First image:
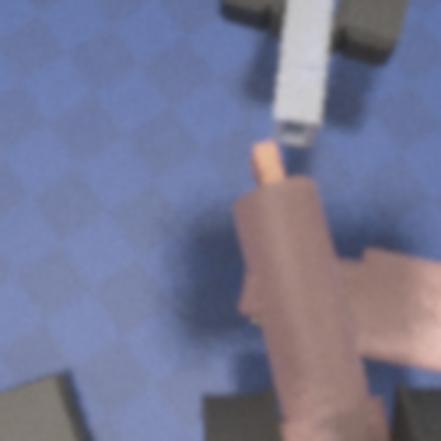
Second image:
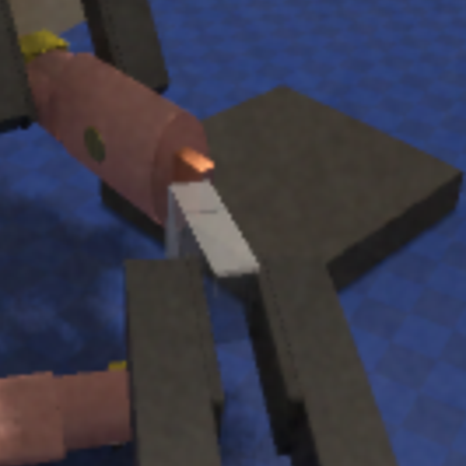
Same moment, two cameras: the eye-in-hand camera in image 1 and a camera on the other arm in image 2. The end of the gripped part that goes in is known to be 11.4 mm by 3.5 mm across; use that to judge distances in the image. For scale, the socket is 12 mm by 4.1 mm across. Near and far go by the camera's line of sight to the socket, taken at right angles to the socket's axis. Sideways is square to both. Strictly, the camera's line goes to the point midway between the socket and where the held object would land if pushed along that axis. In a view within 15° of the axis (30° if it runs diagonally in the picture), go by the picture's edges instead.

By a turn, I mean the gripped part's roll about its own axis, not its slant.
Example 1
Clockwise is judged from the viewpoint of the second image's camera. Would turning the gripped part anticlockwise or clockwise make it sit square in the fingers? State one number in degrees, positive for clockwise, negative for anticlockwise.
0
